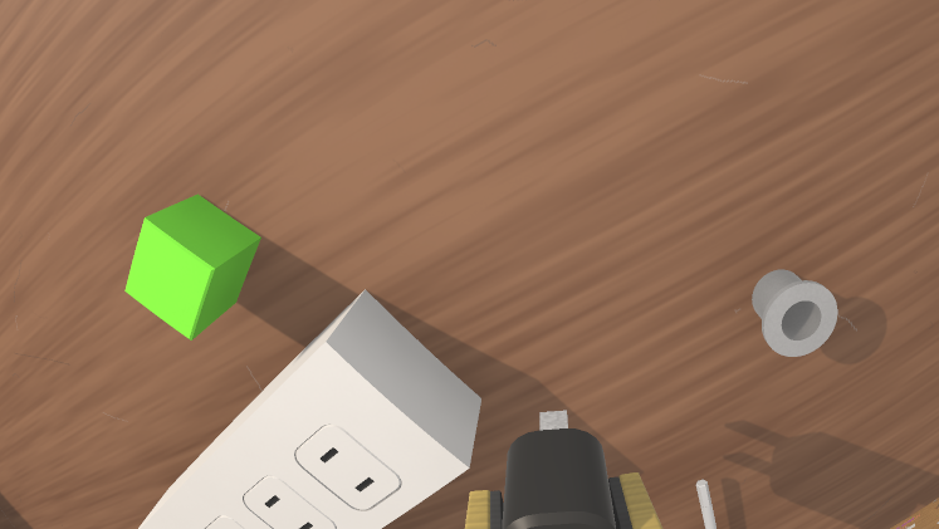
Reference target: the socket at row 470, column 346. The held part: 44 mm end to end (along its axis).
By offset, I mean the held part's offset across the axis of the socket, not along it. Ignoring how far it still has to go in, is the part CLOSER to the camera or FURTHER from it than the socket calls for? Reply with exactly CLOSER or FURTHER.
CLOSER

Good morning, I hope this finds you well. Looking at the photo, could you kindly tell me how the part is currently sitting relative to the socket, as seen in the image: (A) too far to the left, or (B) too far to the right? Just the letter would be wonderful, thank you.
B

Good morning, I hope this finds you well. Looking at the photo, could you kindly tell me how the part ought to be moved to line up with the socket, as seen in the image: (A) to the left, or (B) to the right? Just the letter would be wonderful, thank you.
A

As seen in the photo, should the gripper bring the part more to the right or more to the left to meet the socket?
It should bring it more to the left.

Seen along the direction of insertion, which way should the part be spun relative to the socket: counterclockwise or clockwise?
It should be spun counterclockwise.

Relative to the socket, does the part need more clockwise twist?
No.

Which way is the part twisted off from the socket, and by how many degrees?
Clockwise, 37.6°
